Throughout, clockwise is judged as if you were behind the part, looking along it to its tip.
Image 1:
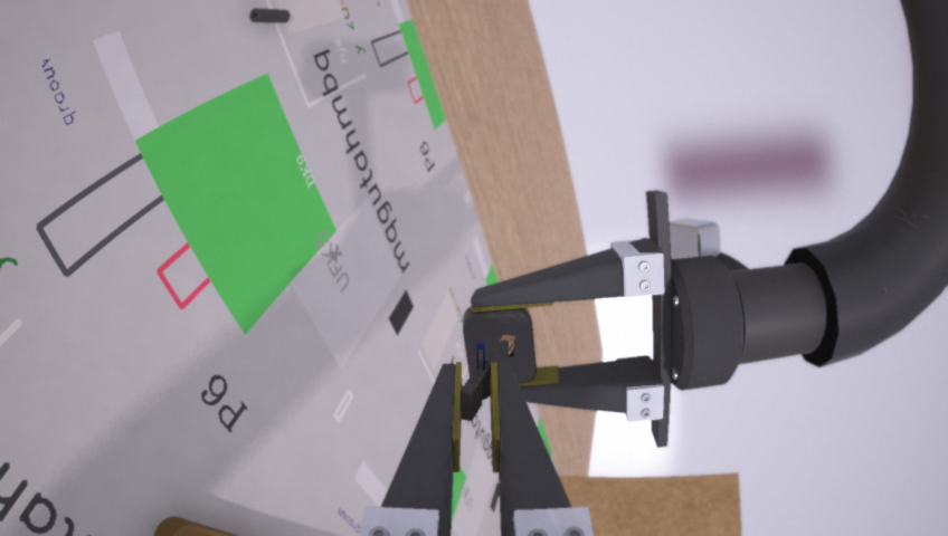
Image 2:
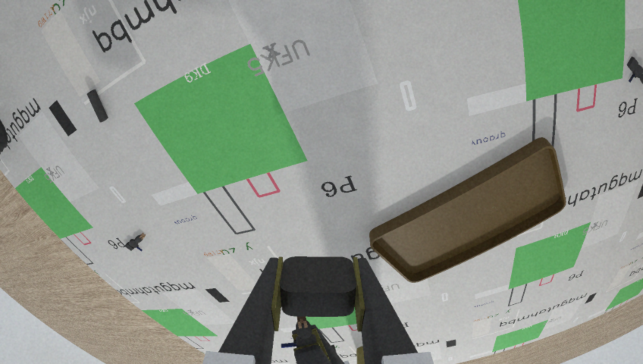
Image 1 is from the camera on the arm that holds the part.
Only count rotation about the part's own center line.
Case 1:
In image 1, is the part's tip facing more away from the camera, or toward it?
away

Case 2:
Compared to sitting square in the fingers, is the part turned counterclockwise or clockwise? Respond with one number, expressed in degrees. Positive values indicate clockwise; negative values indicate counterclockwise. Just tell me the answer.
-1

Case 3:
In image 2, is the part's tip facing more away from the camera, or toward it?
toward
